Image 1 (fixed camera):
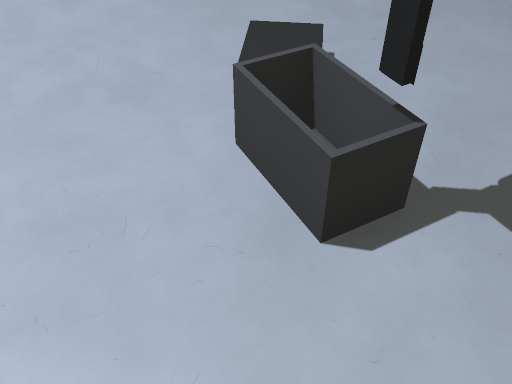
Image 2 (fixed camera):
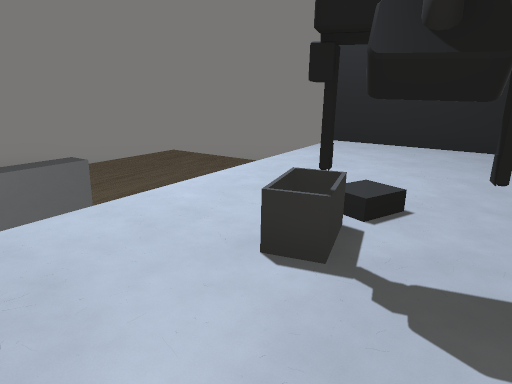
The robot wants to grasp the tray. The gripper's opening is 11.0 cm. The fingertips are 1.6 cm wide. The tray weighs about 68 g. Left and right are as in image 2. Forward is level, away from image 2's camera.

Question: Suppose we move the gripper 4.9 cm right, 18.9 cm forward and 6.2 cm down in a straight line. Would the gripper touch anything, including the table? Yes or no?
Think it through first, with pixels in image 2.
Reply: Path of the gripper's tip: [405, 175] to [379, 191]
Height above the table: 7.3 cm to 1.0 cm
After 7.2 cm, a finger hits the tray at [326, 170].
Answer: Yes
